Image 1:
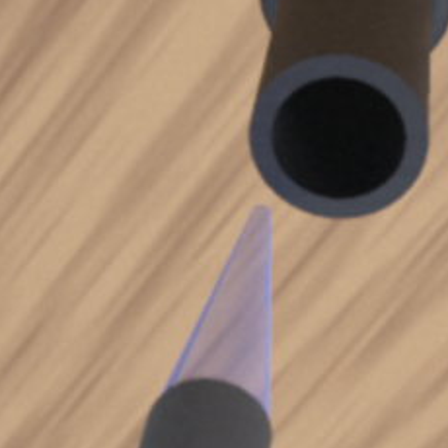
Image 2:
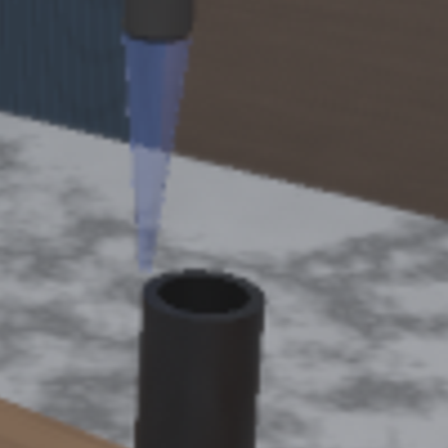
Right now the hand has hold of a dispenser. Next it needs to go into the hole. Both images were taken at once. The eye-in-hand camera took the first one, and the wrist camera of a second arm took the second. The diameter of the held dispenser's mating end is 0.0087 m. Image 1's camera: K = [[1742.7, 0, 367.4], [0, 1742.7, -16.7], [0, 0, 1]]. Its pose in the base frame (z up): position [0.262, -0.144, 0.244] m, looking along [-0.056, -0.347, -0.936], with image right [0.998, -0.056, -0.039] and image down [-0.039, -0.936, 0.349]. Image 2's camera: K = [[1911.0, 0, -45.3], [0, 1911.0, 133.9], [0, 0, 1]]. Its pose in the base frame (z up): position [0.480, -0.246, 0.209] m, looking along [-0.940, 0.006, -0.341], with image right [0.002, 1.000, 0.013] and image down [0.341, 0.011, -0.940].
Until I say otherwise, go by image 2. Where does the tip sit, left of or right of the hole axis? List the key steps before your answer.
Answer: Tip at (144, 269), hole at (203, 294)
Gap along the axis ≈ 0.2 mm
Pushed straight in, it lands at (144, 270)
Its miss has a component of 60.2 px left
Scale that way ≈ 7.53 px/mm
Offset = 60.2 / 7.53 = 8.0 mm
=> left
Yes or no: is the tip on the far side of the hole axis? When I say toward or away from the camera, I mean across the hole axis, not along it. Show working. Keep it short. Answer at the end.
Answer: Image 2: tip at (144, 269), hole at (203, 294)
Image 1: tip at (261, 212), hole at (338, 138)
Let g be the gap along the axis, d the offset away from image 2's camera, and s the offset to the right in image 2
s ≈ -8.0 mm
In image 2 it looks 2.8 mm out along the axis: 0.91 g + 0.41 d + 0.01 s = 2.8
In image 1 it looks -6.1 mm across the axis (right is positive): -1.0 d - 0.04 s = -6.1
Solving: g = 0.3 mm, d = 6.4 mm
=> yes
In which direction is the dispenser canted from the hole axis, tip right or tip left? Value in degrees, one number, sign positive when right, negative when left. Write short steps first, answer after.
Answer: Tip at (144, 269)
30 mm back along its center line: (155, 57)
If it were straight, that would be at (155, 58)
The difference has a component of 0.2 px right
At about 7.71 px/mm, that's 0.2 / 7.71 = 0.0 mm
Its back end leans asin(0.0 / 30) = 0° that way
=> 0
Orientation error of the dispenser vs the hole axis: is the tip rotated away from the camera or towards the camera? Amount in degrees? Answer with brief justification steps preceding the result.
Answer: Tip at (144, 269)
30 mm back along its center line: (155, 57)
If it were straight, that would be at (155, 58)
The difference has a component of 1.1 px away from the camera
At about 2.31 px/mm, that's 1.1 / 2.31 = 0.5 mm
Its back end leans asin(0.5 / 30) = 1° that way, so its tip points towards the camera
=> towards, 1°
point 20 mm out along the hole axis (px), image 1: (324, 248)
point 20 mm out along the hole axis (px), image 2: (212, 152)
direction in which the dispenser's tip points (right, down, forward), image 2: [-0.02, 0.95, 0.33]
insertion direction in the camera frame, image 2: [-0.01, 0.94, 0.34]
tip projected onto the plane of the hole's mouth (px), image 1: (261, 211)
